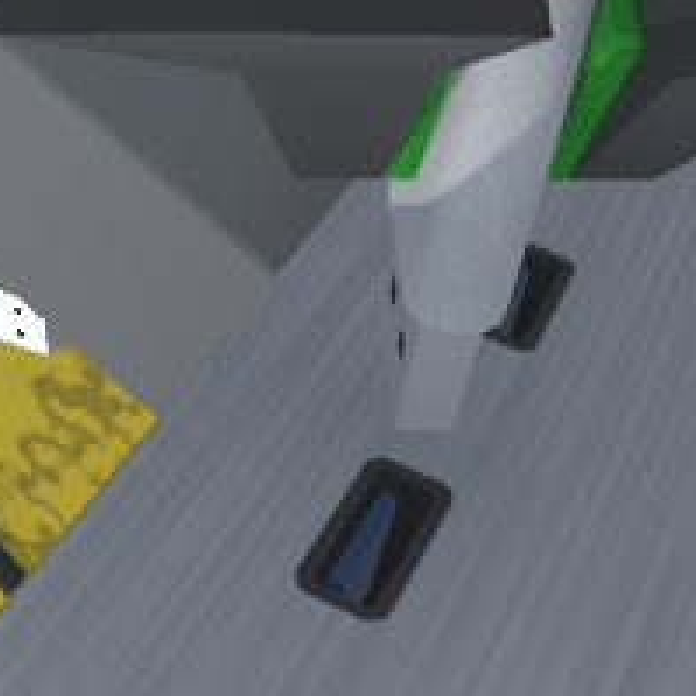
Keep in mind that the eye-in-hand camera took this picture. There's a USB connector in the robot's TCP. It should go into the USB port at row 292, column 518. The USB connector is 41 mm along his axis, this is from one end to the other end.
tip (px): [414, 370]
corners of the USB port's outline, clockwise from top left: [515, 245], [563, 265], [522, 343], [470, 321]
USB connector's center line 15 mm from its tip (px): [451, 223]
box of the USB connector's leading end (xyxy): [377, 311, 453, 433]
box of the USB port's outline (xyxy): [470, 245, 563, 343]
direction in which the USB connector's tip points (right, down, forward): [-0.06, 0.72, 0.69]
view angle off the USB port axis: 52 degrees
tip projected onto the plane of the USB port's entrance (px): [402, 413]

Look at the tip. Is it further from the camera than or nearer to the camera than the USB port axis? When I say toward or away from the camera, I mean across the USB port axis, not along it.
nearer

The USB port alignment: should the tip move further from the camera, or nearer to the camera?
further

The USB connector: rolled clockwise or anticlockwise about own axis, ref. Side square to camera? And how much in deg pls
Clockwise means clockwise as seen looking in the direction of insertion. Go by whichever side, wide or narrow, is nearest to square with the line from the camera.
17 degrees anticlockwise

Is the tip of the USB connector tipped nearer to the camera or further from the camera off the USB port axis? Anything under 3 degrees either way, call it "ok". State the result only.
further

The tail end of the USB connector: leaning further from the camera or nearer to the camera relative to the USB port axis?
nearer

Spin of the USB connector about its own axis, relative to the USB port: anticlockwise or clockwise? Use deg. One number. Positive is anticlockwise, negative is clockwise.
29
